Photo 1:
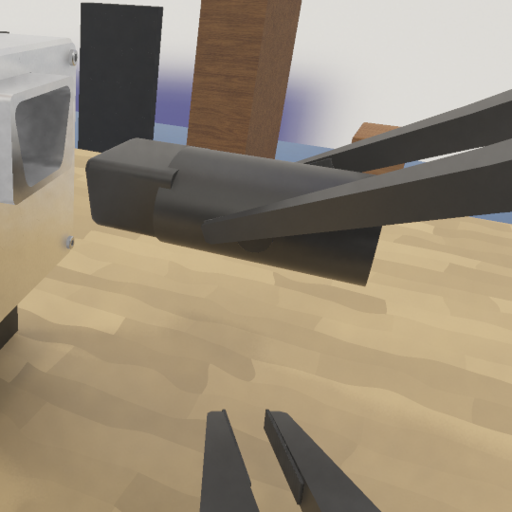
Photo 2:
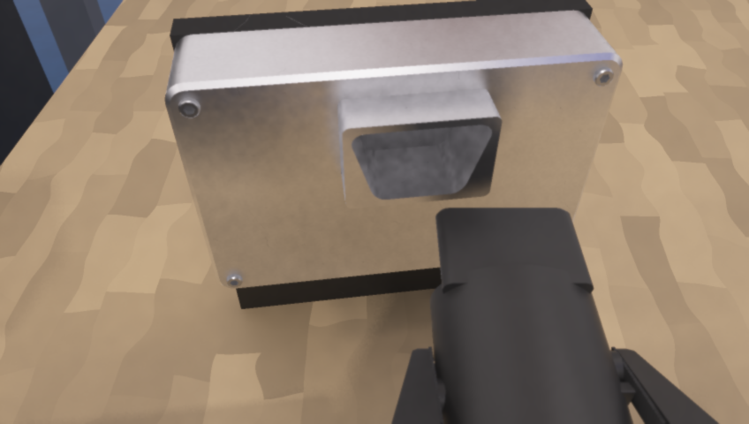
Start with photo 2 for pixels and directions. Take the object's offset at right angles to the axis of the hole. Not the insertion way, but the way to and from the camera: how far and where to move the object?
20 mm closer to the camera
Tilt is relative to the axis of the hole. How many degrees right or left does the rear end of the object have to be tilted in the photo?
7.4° right.
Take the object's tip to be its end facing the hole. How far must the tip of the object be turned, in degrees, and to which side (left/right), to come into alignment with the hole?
7.4 degrees, left
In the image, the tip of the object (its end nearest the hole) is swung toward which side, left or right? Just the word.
right
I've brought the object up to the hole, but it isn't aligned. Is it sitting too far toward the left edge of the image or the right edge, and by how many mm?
The right edge, 12 mm
